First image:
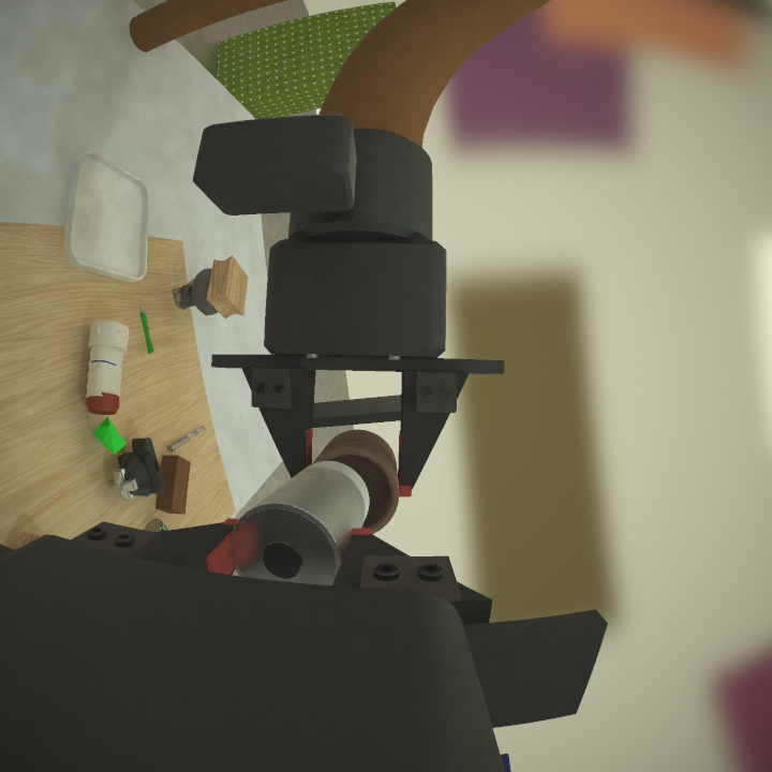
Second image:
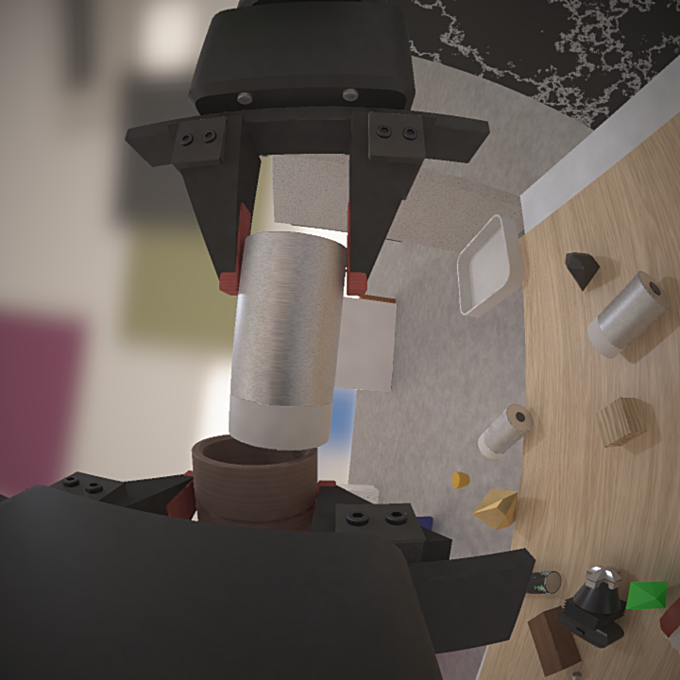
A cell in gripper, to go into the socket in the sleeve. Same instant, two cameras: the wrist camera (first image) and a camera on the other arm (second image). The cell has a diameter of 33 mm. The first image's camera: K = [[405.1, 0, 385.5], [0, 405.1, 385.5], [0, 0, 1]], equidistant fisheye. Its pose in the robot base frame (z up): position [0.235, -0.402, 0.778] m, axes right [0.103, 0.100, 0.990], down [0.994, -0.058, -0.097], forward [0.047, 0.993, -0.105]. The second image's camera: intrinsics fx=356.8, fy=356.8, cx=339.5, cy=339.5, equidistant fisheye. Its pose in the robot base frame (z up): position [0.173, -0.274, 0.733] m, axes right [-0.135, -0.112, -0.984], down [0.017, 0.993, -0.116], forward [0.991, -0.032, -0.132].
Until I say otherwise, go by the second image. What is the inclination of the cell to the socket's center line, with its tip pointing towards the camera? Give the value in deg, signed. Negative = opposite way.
-3
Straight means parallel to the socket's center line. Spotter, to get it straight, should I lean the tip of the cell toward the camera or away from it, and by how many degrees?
Toward the camera, 3°
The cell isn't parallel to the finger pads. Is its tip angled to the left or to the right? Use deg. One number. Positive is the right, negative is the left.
-5
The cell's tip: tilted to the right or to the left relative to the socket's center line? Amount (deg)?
4 degrees left
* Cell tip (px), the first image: [330, 499]
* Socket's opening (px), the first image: [350, 494]
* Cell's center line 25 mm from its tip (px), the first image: [315, 518]
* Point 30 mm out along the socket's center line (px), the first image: [342, 520]
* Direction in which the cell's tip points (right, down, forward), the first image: [0.08, -0.01, 1.00]
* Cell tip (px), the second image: [278, 433]
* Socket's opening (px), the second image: [254, 447]
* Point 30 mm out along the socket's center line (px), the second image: [253, 355]
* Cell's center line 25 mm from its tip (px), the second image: [284, 357]
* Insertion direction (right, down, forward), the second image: [-0.02, 1.00, -0.02]
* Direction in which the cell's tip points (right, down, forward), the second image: [-0.10, 0.99, 0.02]
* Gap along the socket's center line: 4.7 mm
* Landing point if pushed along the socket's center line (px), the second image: [278, 447]
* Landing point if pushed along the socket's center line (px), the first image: [331, 495]
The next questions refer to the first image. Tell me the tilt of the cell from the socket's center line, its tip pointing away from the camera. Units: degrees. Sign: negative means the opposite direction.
1
